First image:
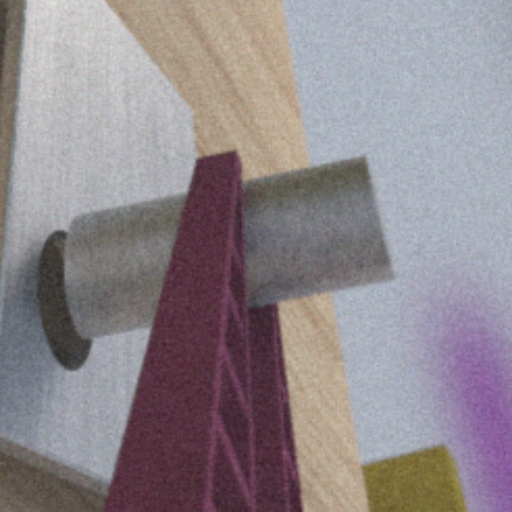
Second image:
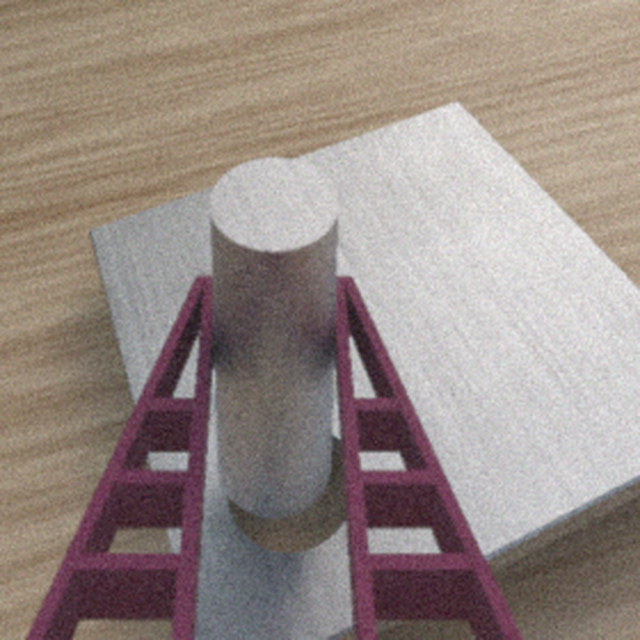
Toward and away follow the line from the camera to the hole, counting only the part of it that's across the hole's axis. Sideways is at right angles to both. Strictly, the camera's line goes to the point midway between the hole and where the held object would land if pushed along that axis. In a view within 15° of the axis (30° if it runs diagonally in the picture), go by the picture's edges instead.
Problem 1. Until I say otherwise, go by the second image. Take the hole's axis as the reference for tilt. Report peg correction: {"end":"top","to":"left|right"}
{"end":"top","to":"left"}

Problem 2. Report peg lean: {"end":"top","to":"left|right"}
{"end":"top","to":"right"}

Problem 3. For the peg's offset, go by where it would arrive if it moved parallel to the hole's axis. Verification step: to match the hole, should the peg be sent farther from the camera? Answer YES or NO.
NO

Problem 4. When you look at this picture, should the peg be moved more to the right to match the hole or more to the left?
right

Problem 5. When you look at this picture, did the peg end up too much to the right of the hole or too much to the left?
left
